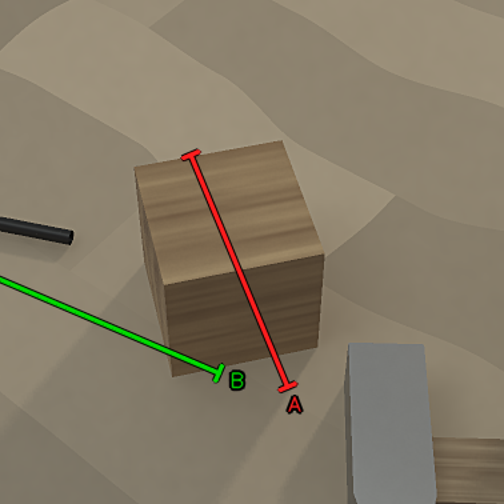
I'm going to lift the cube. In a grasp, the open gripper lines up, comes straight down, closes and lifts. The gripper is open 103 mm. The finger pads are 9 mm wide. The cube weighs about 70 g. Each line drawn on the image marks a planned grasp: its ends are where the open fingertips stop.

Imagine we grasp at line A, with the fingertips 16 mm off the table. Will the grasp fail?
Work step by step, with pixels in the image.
Open fingertips: [190, 154] and [287, 386]
Way in: clear.
The fingers overlap it by 33 mm from their tips.
Width at the pads: 49 mm
Once gripped, the pads press on it head-on.
Weight: about 70 g
Center of mass: [227, 258], 4 mm horizontally from the middle of where it's gripped
The pads can hold that.
Answer: No.
